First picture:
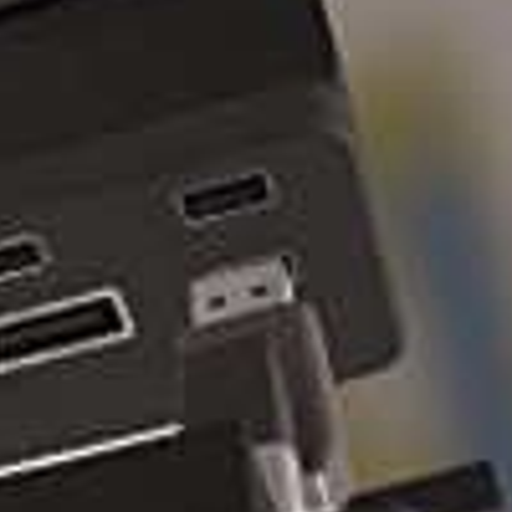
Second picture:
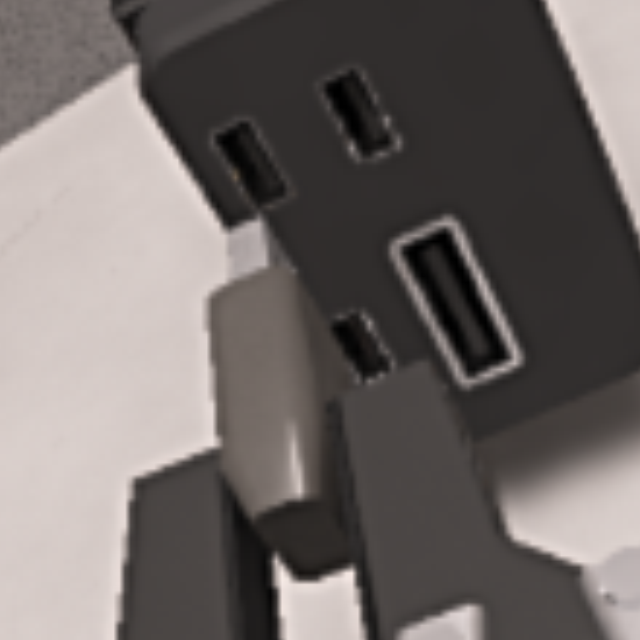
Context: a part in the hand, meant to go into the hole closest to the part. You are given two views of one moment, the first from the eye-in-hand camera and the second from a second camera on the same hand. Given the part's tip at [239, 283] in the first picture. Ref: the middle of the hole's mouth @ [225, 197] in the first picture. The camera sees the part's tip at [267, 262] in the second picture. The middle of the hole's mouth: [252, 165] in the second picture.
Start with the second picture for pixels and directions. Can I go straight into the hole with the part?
Yes. It's lined up and straight, so push it straight in.

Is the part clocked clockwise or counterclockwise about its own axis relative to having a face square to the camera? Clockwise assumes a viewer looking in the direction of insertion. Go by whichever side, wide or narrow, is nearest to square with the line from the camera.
counterclockwise
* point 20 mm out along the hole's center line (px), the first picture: [238, 283]
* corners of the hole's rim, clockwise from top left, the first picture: [178, 195], [263, 171], [272, 199], [188, 222]
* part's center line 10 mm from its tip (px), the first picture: [246, 333]
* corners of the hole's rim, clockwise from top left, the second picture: [211, 136], [247, 119], [291, 194], [256, 209]
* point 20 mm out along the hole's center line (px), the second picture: [267, 262]
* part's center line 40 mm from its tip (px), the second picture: [305, 530]
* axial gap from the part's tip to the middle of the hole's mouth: 20.0 mm
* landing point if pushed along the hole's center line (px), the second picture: [251, 165]
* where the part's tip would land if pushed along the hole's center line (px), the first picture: [226, 197]
